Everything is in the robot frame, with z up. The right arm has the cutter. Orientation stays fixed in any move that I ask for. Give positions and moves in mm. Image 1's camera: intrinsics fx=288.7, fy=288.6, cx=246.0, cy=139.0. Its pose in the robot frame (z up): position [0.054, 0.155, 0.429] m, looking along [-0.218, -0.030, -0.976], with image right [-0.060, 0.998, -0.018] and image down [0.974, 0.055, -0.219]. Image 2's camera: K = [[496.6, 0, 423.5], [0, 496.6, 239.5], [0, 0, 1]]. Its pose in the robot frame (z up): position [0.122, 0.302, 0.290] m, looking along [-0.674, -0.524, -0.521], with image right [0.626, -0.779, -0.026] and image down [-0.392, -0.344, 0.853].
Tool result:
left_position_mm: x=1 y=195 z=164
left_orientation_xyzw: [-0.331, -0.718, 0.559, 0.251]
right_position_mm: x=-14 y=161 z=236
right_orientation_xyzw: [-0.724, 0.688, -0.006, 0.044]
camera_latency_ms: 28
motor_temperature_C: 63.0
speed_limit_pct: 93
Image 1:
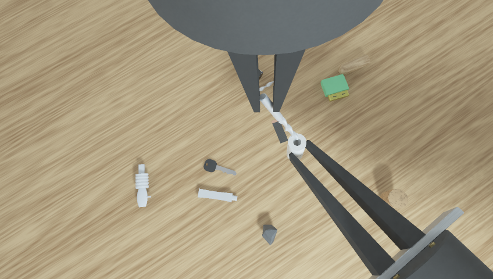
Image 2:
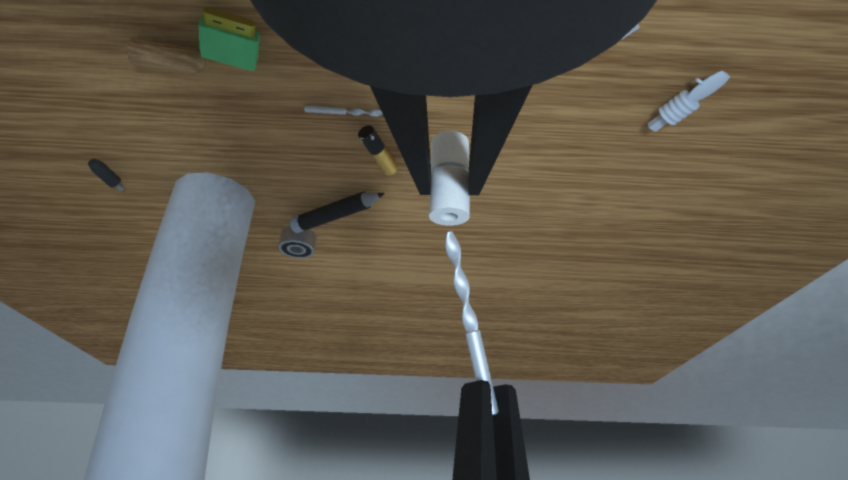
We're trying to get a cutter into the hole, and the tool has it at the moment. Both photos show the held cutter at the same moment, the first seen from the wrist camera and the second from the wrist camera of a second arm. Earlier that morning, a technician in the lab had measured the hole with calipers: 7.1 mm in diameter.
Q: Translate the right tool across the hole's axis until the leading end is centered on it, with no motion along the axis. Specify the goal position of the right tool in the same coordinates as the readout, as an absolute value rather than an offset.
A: x=-12 y=163 z=236
